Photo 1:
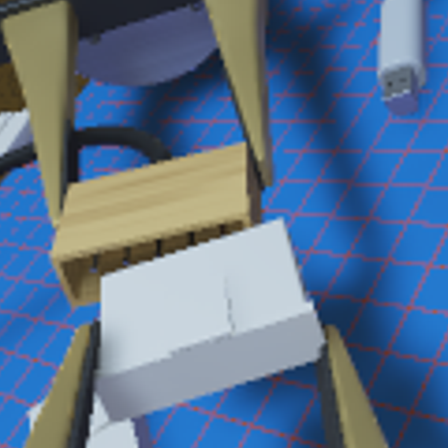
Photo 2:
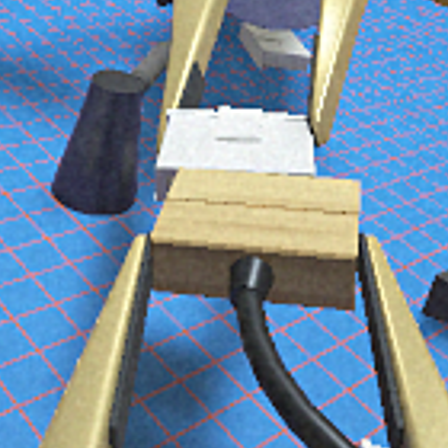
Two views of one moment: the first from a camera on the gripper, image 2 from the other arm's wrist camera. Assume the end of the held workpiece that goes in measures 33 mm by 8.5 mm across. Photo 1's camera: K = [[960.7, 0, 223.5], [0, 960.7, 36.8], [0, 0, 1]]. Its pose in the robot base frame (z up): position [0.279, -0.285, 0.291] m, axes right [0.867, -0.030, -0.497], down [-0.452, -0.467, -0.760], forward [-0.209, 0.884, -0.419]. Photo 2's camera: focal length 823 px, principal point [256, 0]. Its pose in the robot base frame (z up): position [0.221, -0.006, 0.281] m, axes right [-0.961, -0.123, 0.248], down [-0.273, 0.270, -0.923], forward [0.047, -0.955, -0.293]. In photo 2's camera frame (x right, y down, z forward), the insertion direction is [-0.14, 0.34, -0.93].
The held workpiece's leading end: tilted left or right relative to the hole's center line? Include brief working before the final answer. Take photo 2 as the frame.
Leading end at [234, 188]
20 mm back along its center line: [239, 140]
If it were straight, that would be at [248, 140]
The difference has a component of 8.8 px left
At about 4.37 px/mm, that's 8.8 / 4.37 = 2.0 mm
Its tail end leans asin(2.0 / 20) = 6° that way, so its leading end points right
Final answer: right

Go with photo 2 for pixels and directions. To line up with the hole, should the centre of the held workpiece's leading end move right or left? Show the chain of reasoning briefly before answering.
Leading end at [234, 188], hole at [268, 198]
Gap along the axis ≈ 3.4 mm
Pushed straight in, it lands at [231, 197]
Its miss has a component of 36.6 px left
Scale that way ≈ 4.97 px/mm
Offset = 36.6 / 4.97 = 7.4 mm
Final answer: right

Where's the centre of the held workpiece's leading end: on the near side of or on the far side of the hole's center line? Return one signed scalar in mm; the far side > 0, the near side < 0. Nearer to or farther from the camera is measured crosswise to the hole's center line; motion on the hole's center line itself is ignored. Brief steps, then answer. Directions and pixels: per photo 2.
Photo 2: leading end at [234, 188], hole at [268, 198]
Photo 1: leading end at [199, 265], hole at [157, 261]
Let g be the gap along the axis, d the offset away from photo 2's camera, and s the offset to the right in photo 2
s ≈ -7.4 mm
In photo 2 it looks 0.4 mm out along the axis: 0.56 g - 0.83 d - 0.03 s = 0.4
In photo 1 it looks 0.1 mm out along the axis: 0.61 g + 0.65 d + 0.46 s = 0.1
Solving: g = 3.5 mm, d = 2.1 mm
Final answer: 2.1

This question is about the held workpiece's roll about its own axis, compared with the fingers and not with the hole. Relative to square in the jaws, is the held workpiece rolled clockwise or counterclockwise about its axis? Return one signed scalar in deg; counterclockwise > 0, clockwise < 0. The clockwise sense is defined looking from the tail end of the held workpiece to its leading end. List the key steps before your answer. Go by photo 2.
Across its leading end, its midline runs from [154, 184] to [314, 191]
Square in the fingers, that would run from [158, 206] to [311, 169]
So it's rolled about 19° counterclockwise
Final answer: 19
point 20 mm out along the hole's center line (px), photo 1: [148, 340]
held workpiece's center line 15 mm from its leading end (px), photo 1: [205, 323]
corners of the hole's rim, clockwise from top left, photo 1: [58, 262], [242, 218], [256, 260], [75, 302]
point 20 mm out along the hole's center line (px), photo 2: [280, 148]
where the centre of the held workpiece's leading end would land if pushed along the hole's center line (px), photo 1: [199, 253]

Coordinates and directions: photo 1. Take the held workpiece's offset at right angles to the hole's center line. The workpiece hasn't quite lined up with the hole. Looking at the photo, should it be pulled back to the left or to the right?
It should be pulled back to the left.

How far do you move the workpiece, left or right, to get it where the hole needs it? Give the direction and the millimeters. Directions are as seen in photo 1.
7.3 mm left

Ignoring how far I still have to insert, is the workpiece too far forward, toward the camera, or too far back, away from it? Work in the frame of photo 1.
It's too far forward.
